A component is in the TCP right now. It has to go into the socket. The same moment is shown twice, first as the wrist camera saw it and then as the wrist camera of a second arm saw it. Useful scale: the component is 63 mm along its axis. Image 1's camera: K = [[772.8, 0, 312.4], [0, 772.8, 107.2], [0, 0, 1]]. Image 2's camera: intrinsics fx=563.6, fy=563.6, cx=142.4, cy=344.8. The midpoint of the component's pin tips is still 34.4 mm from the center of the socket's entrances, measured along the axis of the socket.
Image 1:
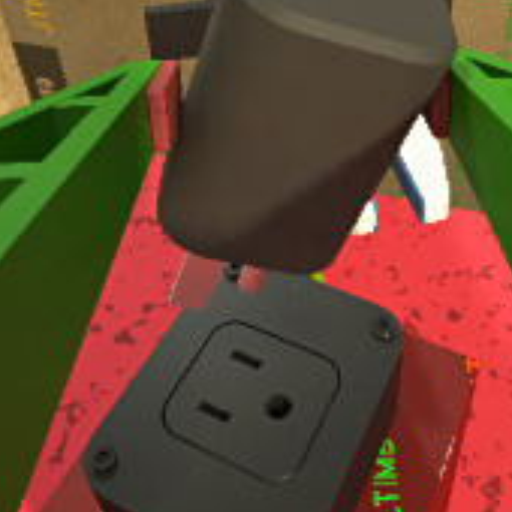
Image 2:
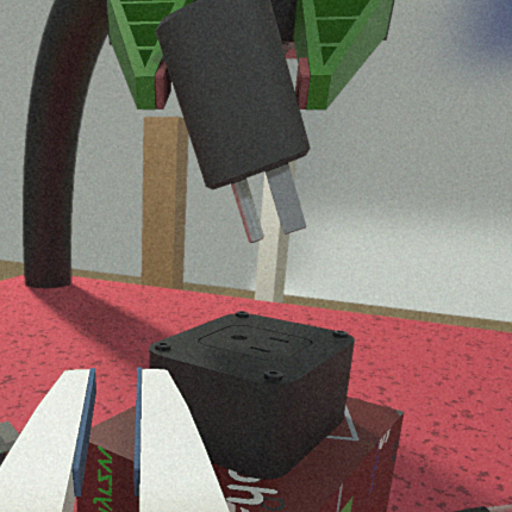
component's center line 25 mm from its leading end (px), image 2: (251, 149)

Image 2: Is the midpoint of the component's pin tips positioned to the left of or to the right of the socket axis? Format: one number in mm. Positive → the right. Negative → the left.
3.7

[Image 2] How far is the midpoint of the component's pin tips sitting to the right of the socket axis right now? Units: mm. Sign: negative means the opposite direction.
3.7

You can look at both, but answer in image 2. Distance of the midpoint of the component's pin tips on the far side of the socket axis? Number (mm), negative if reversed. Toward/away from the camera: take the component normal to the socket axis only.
-3.0

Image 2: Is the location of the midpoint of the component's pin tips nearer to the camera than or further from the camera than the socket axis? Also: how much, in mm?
3.0 mm nearer

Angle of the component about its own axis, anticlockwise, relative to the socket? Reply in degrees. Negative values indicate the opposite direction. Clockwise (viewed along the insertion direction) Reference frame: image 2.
28
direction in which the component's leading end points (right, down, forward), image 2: [0.34, 0.91, 0.24]
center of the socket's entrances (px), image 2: (255, 341)
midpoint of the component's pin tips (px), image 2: (276, 234)

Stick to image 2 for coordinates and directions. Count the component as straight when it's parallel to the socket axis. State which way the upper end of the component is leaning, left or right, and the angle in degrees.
Left, 21 degrees
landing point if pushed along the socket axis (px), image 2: (266, 345)
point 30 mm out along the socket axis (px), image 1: (240, 307)
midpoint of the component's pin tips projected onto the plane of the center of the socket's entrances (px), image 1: (235, 381)
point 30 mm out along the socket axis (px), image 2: (262, 247)
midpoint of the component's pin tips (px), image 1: (218, 279)
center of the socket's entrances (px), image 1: (252, 394)
